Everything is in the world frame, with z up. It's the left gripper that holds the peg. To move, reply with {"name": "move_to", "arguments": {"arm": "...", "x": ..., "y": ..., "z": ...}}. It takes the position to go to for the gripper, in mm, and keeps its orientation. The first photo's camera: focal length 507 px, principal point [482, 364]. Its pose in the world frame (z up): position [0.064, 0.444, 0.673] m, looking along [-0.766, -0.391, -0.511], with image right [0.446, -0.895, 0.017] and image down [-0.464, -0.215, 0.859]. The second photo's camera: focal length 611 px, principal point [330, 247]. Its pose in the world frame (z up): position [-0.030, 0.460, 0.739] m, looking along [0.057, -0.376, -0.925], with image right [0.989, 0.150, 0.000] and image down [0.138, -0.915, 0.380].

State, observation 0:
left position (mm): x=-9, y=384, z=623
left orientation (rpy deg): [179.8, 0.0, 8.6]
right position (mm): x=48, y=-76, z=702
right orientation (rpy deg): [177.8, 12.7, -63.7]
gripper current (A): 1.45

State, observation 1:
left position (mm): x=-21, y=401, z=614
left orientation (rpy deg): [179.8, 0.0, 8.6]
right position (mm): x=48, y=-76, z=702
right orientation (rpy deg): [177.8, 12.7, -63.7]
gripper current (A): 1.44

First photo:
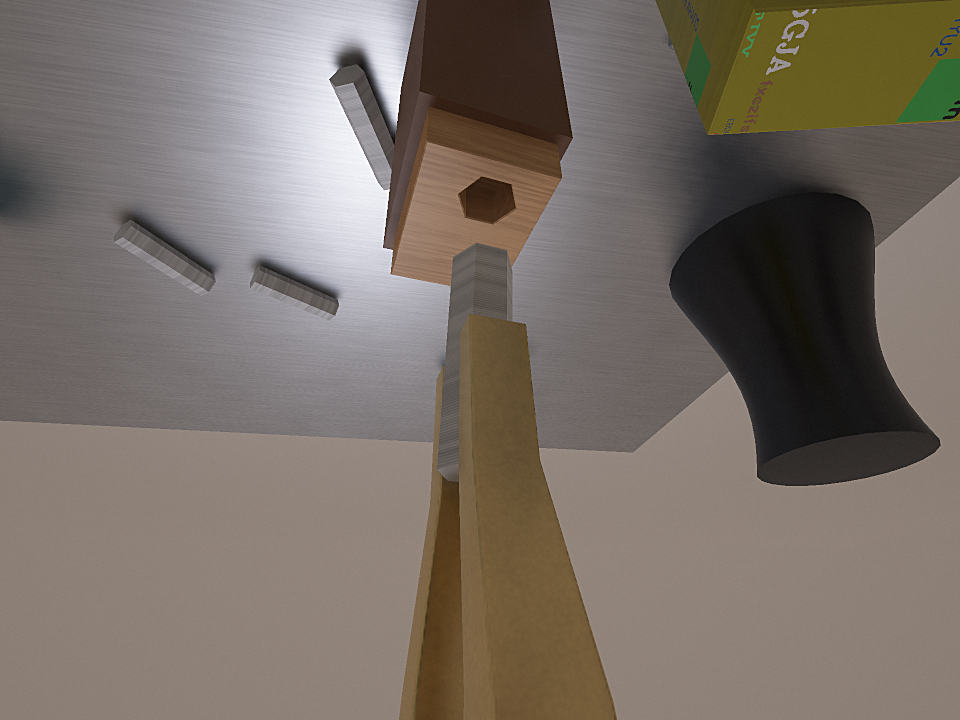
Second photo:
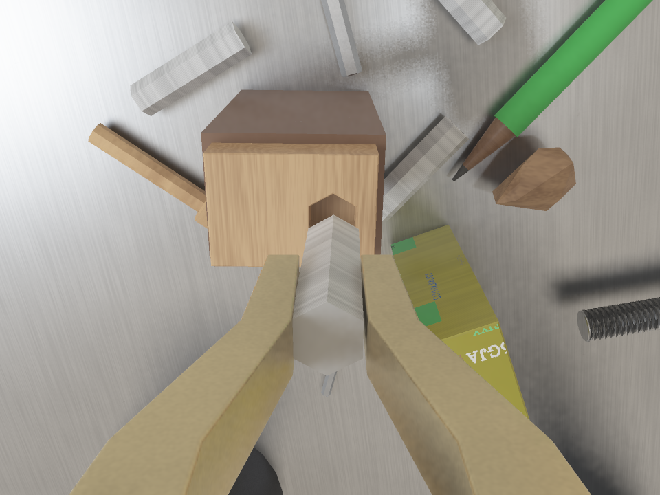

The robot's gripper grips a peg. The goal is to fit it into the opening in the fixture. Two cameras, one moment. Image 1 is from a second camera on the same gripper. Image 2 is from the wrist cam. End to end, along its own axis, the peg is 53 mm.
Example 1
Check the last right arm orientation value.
[177.8, 12.7, -63.7]
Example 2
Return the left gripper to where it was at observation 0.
{"name": "move_to", "arguments": {"arm": "left", "x": -9, "y": 384, "z": 623}}
